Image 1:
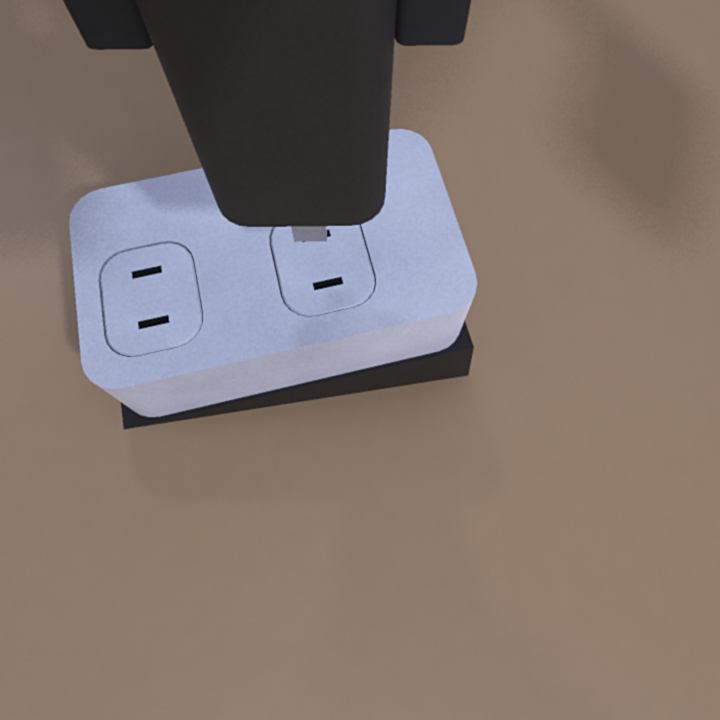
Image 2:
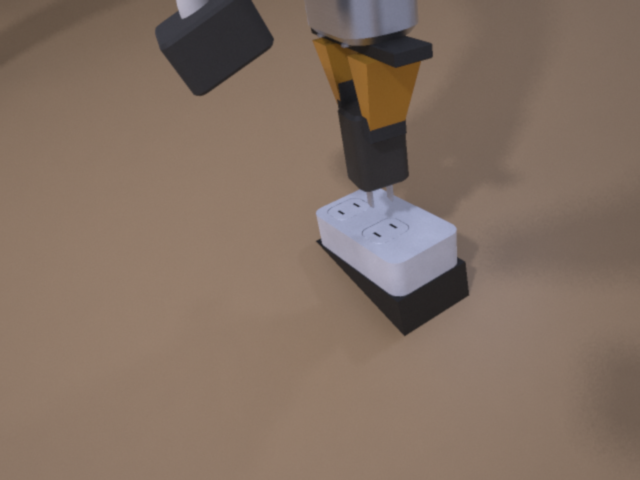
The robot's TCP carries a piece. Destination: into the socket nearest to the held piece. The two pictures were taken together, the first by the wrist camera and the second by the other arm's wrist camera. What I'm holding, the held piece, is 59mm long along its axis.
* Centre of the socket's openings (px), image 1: (321, 259)
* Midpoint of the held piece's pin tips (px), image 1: (311, 211)
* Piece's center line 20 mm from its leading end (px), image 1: (301, 140)
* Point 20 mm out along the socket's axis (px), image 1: (314, 207)
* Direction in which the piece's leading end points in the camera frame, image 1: [0.01, 0.34, 0.94]
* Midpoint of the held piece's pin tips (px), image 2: (381, 202)
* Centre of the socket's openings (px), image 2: (385, 230)
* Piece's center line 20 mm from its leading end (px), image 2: (377, 172)
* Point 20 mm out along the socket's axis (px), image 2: (381, 202)
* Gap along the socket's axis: 19 mm
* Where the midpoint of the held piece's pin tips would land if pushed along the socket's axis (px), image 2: (384, 229)
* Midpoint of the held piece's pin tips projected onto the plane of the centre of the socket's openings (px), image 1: (318, 260)

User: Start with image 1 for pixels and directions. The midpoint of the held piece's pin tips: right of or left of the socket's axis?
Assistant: Left

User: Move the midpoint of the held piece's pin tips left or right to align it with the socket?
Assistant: Right

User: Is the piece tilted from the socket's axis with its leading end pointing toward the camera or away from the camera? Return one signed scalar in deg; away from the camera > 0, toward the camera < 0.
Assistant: 0

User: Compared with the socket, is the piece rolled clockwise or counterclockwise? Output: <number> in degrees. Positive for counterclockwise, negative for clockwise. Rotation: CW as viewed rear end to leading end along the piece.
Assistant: -13
